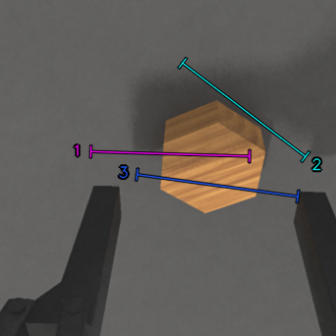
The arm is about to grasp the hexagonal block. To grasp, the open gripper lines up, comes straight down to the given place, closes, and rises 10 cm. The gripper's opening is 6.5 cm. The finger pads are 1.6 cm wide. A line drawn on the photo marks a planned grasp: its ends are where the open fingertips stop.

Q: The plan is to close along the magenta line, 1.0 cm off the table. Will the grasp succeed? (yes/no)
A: no
